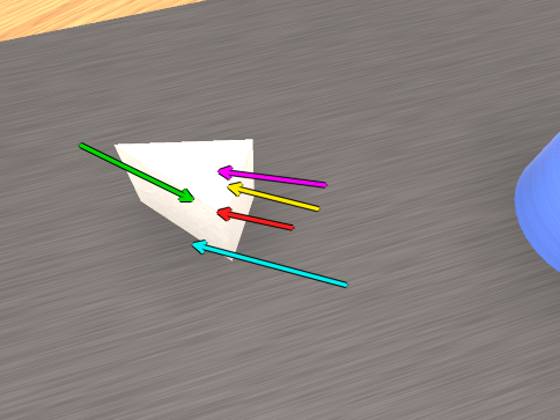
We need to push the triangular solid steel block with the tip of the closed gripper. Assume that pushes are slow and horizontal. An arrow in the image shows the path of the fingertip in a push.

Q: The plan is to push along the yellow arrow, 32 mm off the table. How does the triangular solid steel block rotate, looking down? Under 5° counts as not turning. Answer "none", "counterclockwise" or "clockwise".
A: none
